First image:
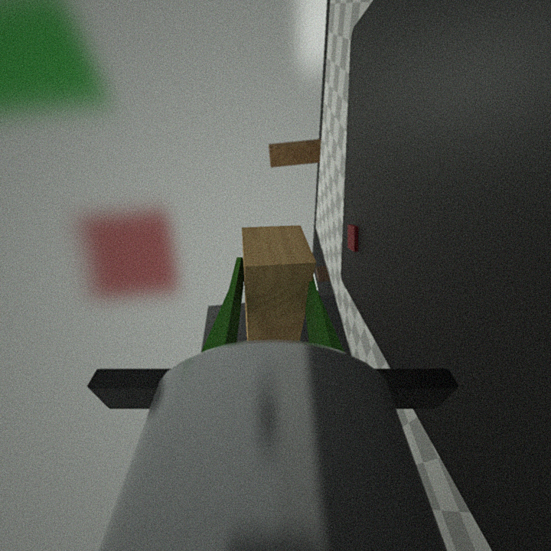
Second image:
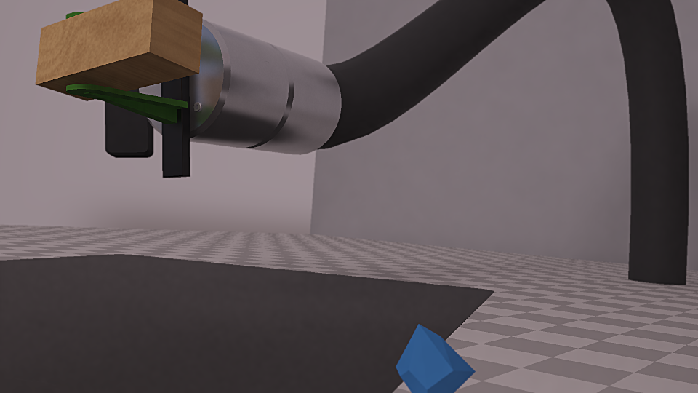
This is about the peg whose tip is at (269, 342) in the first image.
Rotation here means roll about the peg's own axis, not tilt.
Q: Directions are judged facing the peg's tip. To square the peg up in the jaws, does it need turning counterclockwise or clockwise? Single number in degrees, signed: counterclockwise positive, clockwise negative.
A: 8.0

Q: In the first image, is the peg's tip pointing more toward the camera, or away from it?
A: away

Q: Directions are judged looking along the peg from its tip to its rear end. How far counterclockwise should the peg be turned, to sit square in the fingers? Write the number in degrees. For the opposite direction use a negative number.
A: 8.0

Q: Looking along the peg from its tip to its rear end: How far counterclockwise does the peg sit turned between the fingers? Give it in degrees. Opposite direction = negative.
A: -8.0
